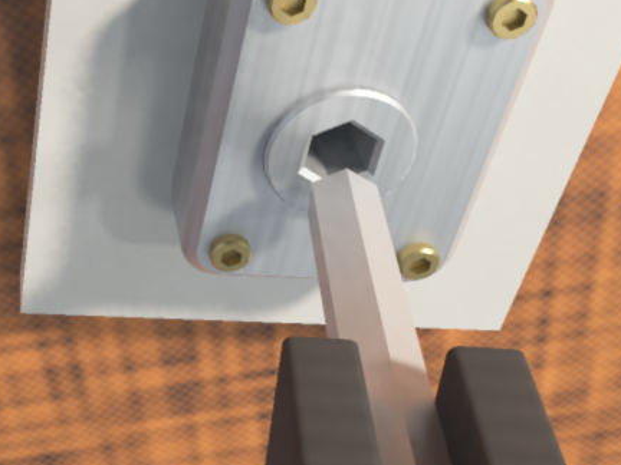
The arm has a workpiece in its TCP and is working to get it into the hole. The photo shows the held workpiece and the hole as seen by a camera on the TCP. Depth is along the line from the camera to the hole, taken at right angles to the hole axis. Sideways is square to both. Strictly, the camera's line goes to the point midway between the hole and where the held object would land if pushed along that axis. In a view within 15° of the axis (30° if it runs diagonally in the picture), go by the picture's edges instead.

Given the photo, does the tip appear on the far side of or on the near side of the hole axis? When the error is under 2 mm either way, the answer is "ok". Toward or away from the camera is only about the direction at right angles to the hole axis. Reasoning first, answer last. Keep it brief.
Tip at [341, 196], hole at [341, 156]
Gap along the axis ≈ 3.3 mm
Pushed straight in, it lands at [333, 178]
Its miss has a component of 17.4 px to the far side
Scale that way ≈ 6.93 px/mm
Offset = 17.4 / 6.93 = 2.5 mm
=> Far side
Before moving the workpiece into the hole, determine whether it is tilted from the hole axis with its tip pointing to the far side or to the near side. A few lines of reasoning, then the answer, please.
Tip at [341, 196]
30 mm back along its center line: [382, 391]
If it were straight, that would be at [426, 407]
The difference has a component of 26.2 px to the near side
At about 7.48 px/mm, that's 26.2 / 7.48 = 3.5 mm
Its back end leans asin(3.5 / 30) = 7° that way, so its tip points to the far side
=> Far side
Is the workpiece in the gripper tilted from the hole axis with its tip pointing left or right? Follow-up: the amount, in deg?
Right, 6 degrees
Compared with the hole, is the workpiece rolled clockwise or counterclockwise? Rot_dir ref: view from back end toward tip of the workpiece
Counterclockwise
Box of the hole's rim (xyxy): [305, 126, 377, 185]
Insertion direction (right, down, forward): [-0.06, -0.59, 0.81]
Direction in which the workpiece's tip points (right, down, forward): [0.08, -0.53, 0.84]
